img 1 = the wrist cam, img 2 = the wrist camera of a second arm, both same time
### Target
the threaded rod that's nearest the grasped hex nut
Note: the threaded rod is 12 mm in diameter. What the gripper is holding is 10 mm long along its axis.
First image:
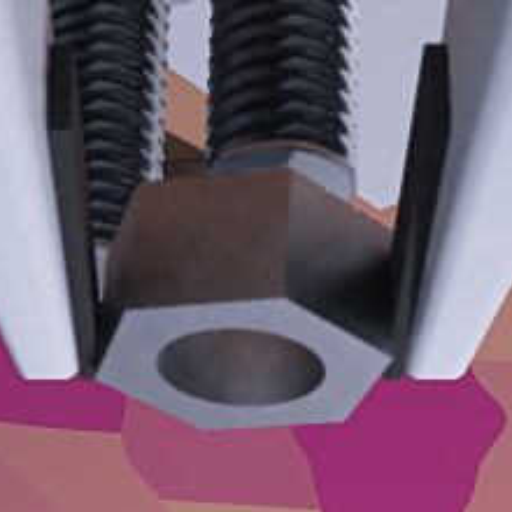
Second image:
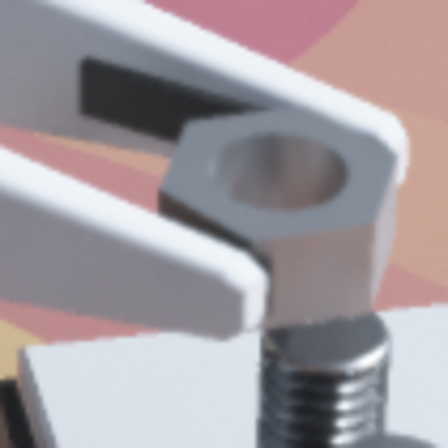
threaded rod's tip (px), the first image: [280, 190]
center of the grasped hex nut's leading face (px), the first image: [248, 243]
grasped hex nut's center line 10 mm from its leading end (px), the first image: [240, 366]
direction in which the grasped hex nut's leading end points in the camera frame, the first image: [0.06, -0.95, 0.30]
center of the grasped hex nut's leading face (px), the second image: [275, 262]
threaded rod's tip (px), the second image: [326, 329]
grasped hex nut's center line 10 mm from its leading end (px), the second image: [278, 173]
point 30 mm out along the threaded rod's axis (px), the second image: [341, 50]
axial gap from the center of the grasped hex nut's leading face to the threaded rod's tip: 7.3 mm
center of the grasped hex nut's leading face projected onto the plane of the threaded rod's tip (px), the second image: [272, 327]
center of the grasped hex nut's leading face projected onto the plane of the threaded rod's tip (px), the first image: [251, 158]
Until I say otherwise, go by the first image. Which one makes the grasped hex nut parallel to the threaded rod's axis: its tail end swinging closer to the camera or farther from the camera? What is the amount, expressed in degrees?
1° closer
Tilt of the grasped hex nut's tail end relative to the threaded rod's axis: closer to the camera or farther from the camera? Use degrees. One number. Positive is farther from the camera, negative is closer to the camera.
+1
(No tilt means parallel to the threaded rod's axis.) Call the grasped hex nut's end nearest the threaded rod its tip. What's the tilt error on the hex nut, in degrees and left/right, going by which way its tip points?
2° right
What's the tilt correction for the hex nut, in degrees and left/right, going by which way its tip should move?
2° left
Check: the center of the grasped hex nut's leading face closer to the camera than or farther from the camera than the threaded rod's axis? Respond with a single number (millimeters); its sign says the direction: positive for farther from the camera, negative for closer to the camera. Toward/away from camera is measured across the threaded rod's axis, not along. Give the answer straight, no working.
-4.3
